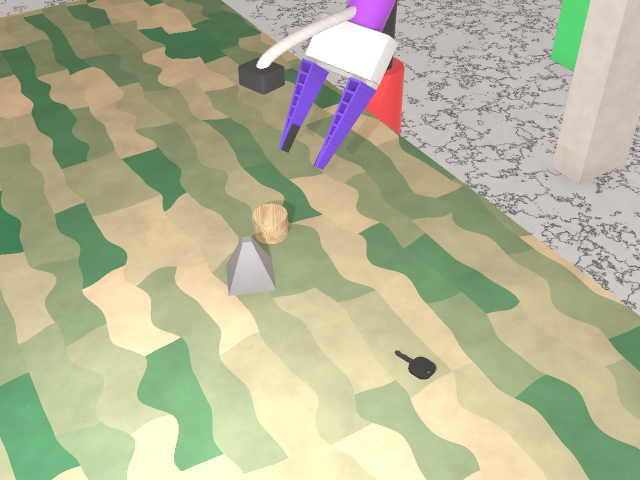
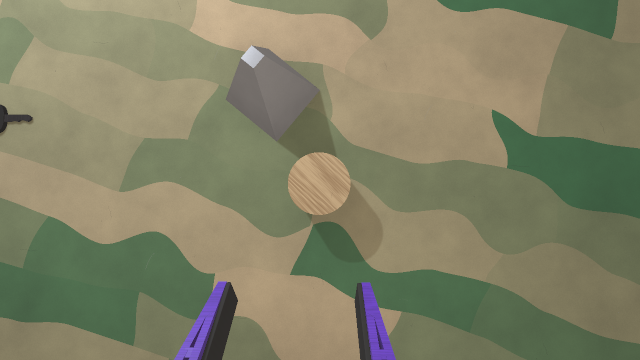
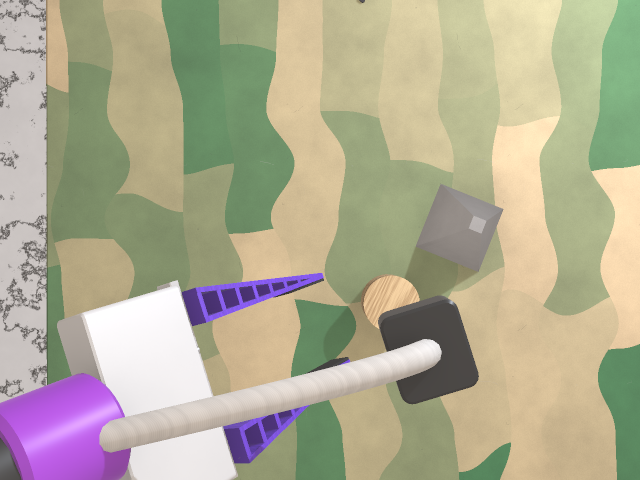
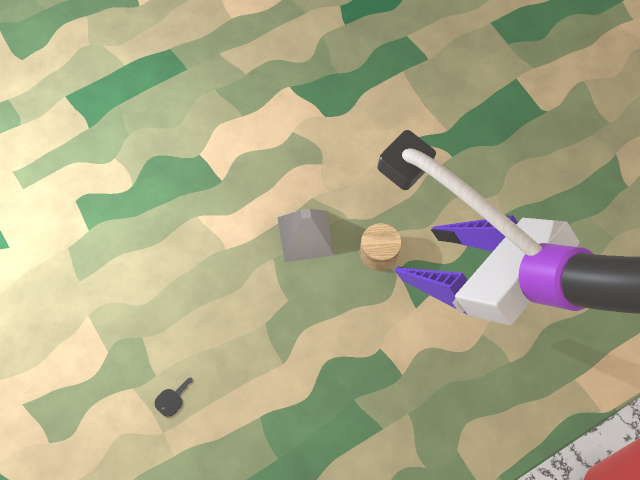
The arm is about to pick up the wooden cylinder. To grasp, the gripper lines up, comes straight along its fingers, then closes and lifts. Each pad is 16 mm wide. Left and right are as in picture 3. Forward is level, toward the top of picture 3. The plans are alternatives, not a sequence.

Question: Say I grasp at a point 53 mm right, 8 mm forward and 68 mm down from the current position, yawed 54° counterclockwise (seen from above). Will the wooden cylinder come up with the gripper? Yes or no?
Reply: Yes

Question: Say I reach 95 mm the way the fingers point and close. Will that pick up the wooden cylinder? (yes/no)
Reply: no

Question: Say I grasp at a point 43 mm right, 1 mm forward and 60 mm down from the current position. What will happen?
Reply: A finger catches its edge, and pushes it aside.

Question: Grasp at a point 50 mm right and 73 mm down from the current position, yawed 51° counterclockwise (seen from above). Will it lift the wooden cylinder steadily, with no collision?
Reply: Yes.

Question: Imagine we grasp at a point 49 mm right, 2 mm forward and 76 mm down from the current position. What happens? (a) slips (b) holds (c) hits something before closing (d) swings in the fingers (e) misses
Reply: b

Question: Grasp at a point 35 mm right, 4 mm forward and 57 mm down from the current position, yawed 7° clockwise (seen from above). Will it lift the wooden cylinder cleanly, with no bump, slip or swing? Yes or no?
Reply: No

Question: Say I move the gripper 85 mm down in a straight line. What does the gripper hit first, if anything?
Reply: Nothing

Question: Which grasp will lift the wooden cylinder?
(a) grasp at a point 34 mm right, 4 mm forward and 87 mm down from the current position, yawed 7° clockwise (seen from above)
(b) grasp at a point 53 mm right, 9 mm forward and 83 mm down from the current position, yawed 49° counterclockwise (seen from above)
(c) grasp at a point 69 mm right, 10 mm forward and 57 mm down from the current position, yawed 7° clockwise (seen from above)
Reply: (b)

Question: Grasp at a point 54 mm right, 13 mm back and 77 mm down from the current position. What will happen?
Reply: A finger hits the wooden cylinder on the way in.

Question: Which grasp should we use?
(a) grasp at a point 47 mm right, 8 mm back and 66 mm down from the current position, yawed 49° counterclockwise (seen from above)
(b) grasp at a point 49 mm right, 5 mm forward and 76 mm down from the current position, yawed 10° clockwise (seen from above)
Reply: (b)

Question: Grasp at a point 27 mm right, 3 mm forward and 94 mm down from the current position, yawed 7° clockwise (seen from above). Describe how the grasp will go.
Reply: A finger hits the table on the way in.
